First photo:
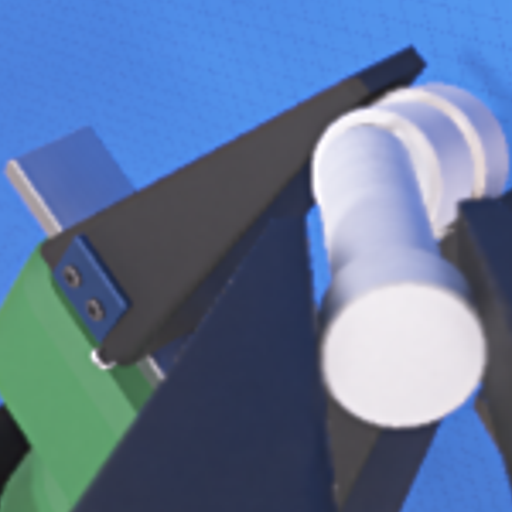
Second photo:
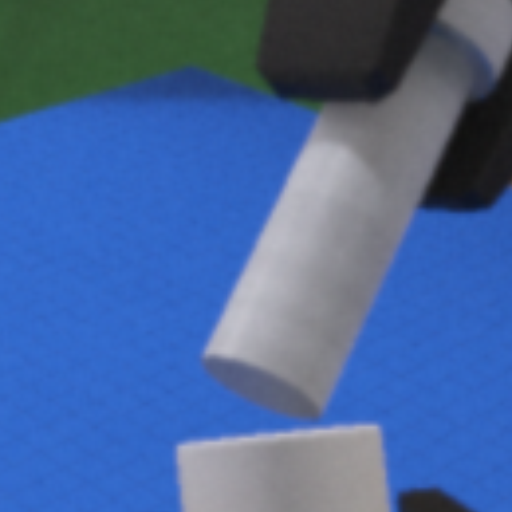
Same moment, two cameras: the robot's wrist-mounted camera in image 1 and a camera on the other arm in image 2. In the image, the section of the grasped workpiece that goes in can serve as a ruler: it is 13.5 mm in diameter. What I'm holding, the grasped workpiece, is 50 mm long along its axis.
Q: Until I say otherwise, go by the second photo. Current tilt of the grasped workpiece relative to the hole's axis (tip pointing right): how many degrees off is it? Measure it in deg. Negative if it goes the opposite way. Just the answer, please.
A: -30

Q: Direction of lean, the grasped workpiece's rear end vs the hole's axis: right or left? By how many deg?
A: right, 30 degrees

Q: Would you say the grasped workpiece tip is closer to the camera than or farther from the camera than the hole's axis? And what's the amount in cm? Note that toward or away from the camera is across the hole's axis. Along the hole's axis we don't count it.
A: farther, 0.21 cm

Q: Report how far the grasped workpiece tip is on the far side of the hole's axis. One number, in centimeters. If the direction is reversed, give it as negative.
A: 0.21

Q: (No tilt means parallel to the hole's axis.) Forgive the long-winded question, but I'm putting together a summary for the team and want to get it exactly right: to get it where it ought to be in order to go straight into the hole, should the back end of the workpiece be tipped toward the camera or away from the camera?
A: Toward
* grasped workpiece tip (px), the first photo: (365, 170)
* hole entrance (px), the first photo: (374, 180)
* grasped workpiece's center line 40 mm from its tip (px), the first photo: (395, 311)
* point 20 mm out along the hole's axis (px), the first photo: (309, 204)
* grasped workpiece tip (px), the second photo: (261, 388)
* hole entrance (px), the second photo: (277, 434)
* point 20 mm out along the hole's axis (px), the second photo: (256, 239)
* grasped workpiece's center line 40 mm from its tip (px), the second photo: (410, 69)
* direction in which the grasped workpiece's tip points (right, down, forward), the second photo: [-0.42, 0.86, -0.28]
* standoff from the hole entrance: 0.49 cm
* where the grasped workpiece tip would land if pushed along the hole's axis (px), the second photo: (266, 436)
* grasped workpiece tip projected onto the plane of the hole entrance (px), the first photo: (380, 165)

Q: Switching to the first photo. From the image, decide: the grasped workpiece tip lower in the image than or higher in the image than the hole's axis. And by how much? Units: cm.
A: higher, 0.18 cm

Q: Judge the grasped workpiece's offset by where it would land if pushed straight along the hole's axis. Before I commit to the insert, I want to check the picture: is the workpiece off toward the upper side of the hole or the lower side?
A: It's off toward the upper side in the picture.
